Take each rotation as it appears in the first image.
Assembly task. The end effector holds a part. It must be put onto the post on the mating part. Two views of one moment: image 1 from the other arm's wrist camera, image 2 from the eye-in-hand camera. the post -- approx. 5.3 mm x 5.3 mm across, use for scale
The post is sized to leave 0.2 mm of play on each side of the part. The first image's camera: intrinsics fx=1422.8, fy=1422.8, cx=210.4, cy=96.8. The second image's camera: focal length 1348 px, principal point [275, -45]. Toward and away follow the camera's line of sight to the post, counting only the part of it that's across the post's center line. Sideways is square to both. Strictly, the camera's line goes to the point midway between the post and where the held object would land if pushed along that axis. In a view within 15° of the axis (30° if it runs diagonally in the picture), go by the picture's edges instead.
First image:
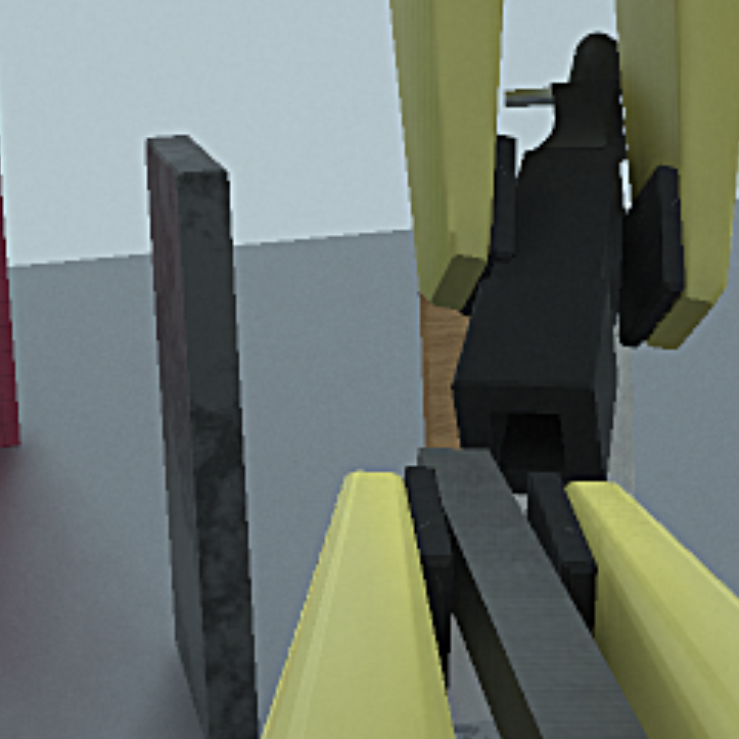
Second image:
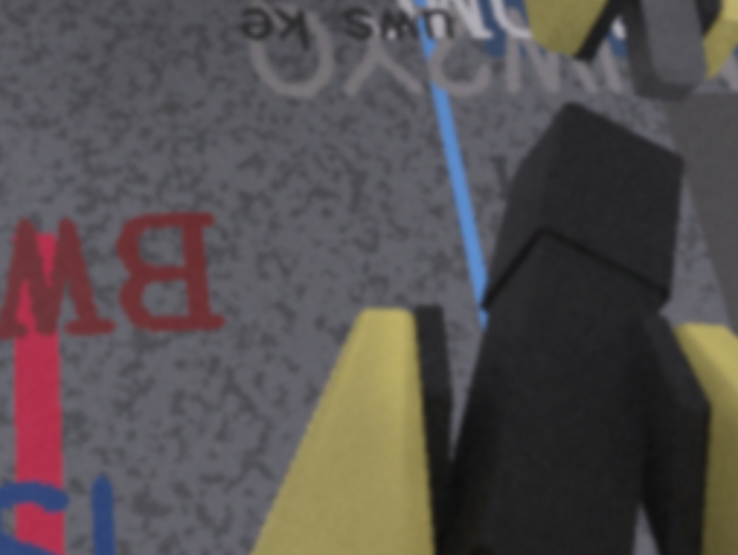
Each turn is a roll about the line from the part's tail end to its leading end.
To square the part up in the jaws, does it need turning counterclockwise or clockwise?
clockwise
